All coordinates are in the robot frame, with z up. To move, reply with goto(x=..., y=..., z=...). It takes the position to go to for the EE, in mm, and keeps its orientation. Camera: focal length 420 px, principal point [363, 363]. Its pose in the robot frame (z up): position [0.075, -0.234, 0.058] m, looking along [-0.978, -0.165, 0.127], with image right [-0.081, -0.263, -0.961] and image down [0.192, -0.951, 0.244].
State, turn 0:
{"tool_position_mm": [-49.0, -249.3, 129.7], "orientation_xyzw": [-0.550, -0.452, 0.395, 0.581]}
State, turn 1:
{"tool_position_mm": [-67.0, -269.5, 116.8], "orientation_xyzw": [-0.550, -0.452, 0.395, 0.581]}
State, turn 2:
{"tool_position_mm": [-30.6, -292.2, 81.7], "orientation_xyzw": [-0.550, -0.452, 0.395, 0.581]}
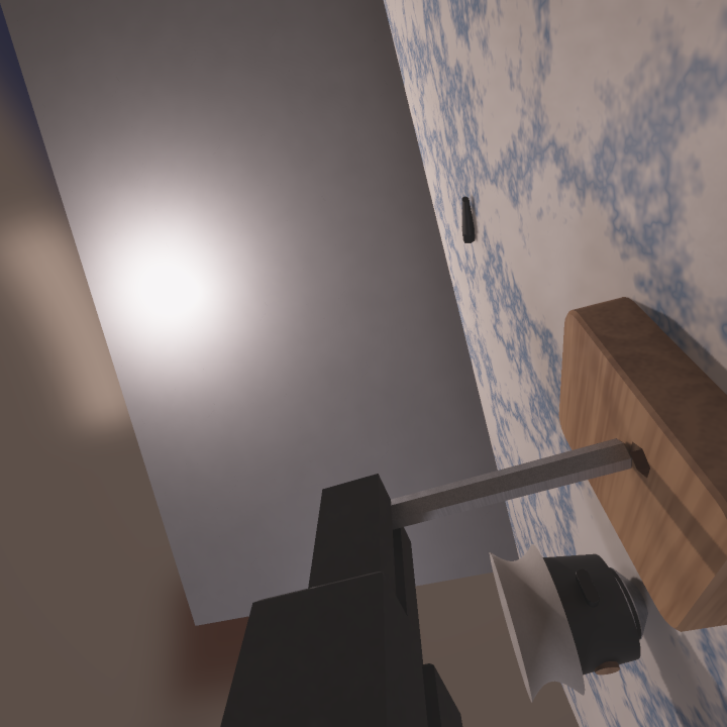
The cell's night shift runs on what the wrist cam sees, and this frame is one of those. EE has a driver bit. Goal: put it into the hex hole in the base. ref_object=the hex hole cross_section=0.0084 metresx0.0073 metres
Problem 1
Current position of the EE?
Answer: [-30.6, -292.2, 81.7]
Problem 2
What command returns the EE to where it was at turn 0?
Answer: goto(x=-49.0, y=-249.3, z=129.7)
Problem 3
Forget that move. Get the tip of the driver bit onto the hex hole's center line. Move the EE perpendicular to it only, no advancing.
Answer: goto(x=-26.1, y=-292.2, z=81.7)
